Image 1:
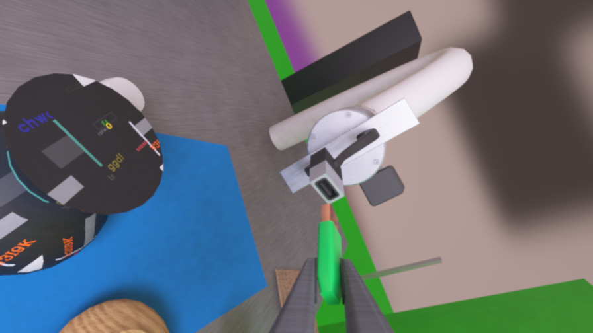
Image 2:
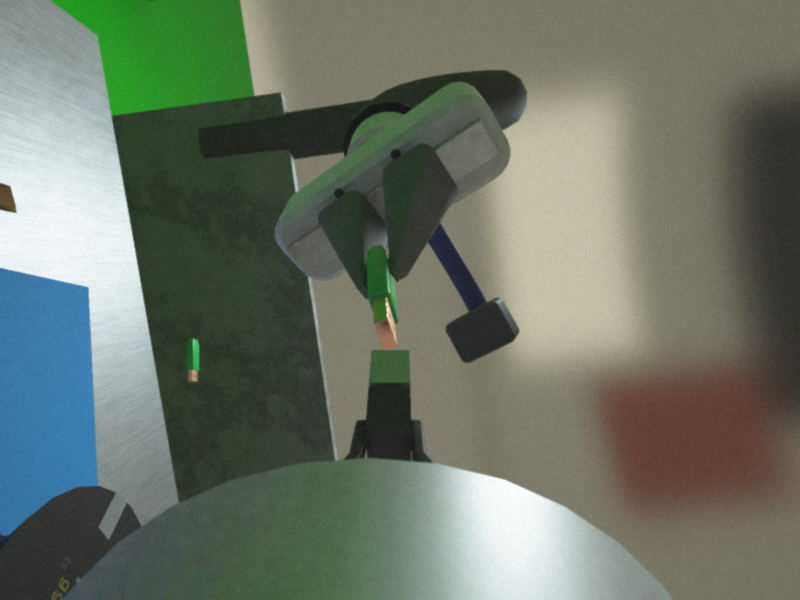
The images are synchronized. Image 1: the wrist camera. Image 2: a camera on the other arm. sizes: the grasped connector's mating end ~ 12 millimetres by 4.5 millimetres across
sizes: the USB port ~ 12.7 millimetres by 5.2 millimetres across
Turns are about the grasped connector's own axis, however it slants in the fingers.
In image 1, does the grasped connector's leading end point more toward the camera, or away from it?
away
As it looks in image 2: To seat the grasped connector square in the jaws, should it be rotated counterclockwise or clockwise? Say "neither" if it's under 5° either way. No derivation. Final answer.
counterclockwise
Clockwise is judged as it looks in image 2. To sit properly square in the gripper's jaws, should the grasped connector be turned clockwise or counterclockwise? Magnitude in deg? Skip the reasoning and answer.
21° counterclockwise
